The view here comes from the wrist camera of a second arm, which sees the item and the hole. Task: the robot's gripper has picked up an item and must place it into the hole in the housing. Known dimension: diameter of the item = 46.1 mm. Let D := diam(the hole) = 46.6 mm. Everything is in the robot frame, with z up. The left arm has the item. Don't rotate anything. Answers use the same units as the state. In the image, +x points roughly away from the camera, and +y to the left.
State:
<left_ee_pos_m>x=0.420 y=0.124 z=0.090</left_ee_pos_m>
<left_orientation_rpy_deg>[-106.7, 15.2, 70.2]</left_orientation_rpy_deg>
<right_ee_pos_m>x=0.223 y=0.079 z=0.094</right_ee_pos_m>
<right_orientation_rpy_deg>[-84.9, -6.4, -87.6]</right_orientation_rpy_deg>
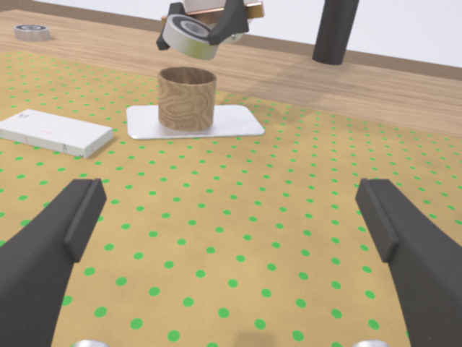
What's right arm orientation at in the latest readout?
[-84.9, -6.4, -87.6]
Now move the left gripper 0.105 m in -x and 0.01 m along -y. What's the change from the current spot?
x=-0.105 y=-0.010 z=0.000
